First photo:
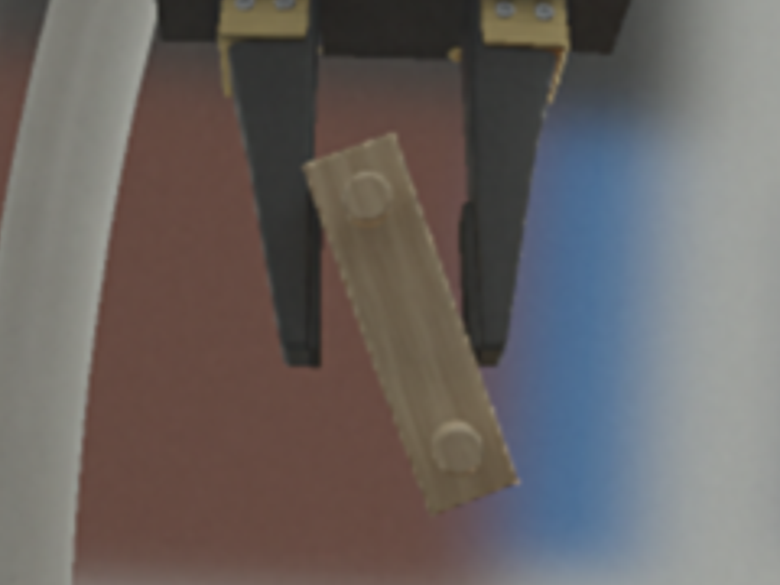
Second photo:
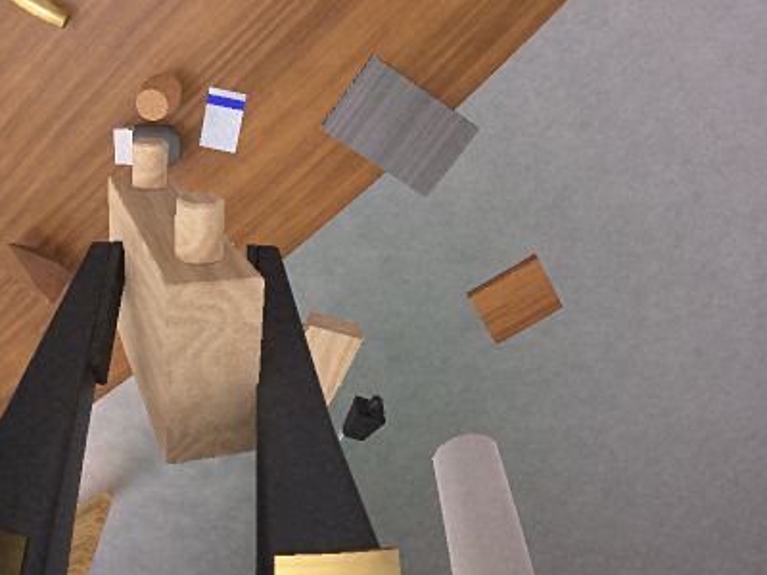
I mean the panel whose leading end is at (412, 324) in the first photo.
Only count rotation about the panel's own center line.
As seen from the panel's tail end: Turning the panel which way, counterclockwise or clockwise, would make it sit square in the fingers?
Counterclockwise
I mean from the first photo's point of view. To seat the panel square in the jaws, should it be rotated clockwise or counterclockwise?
Clockwise
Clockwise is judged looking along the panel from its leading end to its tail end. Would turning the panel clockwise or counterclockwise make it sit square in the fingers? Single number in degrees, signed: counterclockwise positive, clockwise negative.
-21
